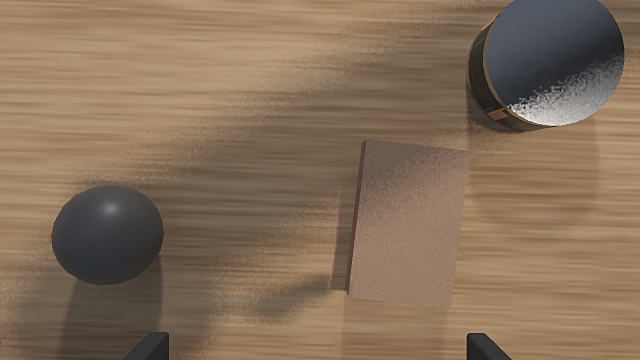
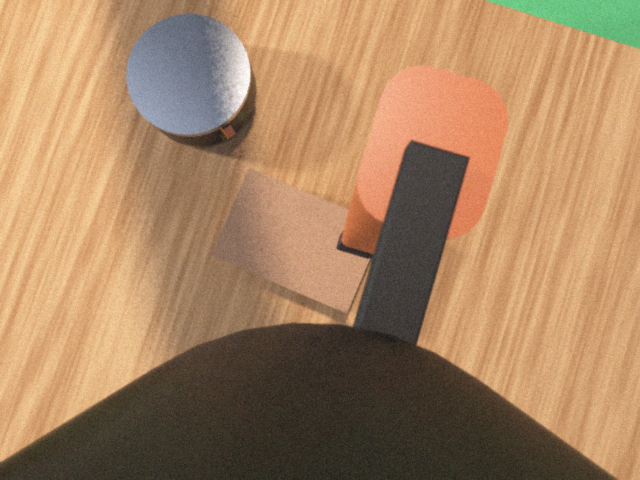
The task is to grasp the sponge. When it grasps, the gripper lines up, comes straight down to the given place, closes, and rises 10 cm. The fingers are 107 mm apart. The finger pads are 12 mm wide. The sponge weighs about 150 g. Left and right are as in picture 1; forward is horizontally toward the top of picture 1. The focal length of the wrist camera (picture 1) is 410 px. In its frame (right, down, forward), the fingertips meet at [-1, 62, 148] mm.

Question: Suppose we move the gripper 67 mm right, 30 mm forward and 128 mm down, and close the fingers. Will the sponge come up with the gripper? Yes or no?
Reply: Yes

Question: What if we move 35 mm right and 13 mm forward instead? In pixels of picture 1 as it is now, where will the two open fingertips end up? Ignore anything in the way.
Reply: [266, 315] and [562, 316]

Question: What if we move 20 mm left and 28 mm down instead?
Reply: [145, 323] and [395, 324]

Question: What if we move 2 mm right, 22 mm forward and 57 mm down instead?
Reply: [214, 258] and [429, 259]
